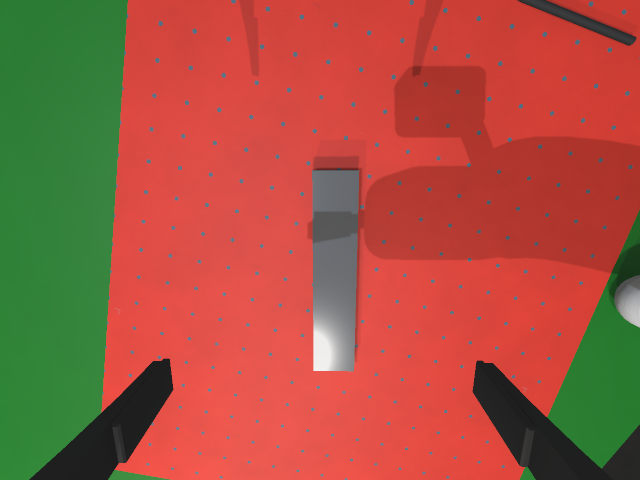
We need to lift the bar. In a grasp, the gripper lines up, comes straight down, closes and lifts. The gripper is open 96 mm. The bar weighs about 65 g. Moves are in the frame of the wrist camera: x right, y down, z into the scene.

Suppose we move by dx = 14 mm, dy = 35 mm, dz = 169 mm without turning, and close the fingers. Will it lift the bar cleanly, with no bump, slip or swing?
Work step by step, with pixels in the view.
Open fingertips: (279, 334) and (396, 335)
Their height above the table: 7 mm
Way in: clear.
The fingers overlap it by 6 mm from their tips.
Width at the pads: 33 mm
Once gripped, the pads press on it head-on.
Weight: about 65 g
Center of mass: (334, 275), 52 mm horizontally from the middle of where it's gripped
The pads can hold that.
Answer: Yes

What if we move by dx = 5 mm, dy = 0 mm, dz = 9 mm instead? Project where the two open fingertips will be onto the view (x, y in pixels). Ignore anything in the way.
(198, 363) and (475, 365)

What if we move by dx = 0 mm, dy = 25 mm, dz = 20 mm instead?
(195, 418) and (449, 420)

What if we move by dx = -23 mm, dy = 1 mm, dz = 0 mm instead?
(98, 376) and (399, 378)

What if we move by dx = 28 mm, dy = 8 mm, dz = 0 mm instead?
(260, 398) and (562, 401)

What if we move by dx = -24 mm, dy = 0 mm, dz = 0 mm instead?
(96, 374) and (398, 376)

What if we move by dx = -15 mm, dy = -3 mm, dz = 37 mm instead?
(174, 331) and (397, 332)

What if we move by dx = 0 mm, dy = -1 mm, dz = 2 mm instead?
(173, 367) and (469, 369)
